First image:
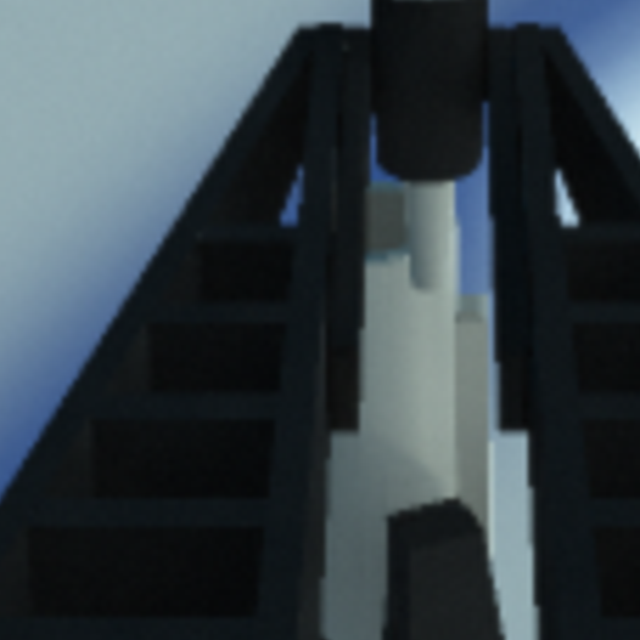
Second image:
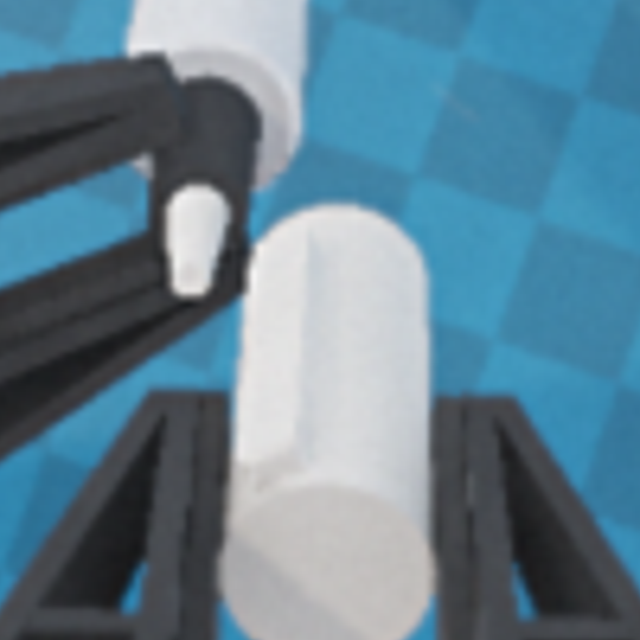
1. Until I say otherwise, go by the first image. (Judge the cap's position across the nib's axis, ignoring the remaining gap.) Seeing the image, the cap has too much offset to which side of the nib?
The left

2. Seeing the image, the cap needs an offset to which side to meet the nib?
The right

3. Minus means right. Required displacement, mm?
-3.8 mm

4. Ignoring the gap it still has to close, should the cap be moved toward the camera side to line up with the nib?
Yes

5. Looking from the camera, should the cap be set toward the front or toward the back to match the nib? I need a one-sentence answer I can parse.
It should be set toward the front.

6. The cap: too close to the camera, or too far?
Too far
